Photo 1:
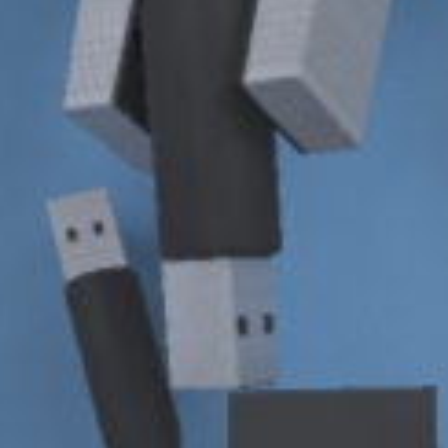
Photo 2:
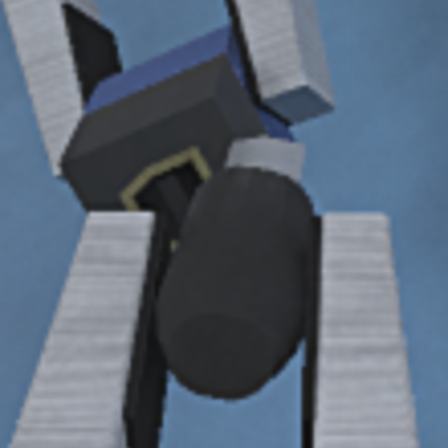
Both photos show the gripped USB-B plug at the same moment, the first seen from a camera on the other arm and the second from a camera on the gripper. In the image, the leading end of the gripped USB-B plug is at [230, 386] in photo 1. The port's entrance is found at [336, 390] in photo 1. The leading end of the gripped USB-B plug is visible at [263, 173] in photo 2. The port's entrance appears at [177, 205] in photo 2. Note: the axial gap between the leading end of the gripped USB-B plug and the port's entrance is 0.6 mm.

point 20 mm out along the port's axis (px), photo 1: [331, 177]
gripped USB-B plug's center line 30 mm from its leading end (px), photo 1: [208, 60]
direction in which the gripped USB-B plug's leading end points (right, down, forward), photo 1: [0.05, 0.99, 0.09]
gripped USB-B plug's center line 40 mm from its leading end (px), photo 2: [221, 355]
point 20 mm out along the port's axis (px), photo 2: [150, 306]
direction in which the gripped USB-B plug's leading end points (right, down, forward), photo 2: [0.00, -0.27, 0.96]
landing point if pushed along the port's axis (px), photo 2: [263, 171]
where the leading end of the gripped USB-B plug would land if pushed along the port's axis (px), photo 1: [230, 392]
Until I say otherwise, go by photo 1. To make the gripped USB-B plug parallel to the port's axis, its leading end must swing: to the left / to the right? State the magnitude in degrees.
left, 2°
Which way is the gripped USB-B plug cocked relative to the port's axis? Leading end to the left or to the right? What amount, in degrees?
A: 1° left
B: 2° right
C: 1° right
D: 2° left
B
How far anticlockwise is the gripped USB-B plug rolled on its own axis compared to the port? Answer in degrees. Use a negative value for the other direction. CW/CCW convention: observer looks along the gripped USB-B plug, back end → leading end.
-37
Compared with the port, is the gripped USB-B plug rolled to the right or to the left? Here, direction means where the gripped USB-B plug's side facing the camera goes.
left
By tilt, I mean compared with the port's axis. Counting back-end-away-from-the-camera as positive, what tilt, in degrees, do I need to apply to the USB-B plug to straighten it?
6 degrees
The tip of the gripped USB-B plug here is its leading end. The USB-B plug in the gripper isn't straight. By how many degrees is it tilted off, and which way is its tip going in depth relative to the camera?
6°, tip away from the camera
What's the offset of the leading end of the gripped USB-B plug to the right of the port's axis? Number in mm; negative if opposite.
-9.8
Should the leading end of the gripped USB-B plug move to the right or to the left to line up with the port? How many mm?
right, 9.8 mm
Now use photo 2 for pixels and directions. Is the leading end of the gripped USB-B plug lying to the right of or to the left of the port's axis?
right
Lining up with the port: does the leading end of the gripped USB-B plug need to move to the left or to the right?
left
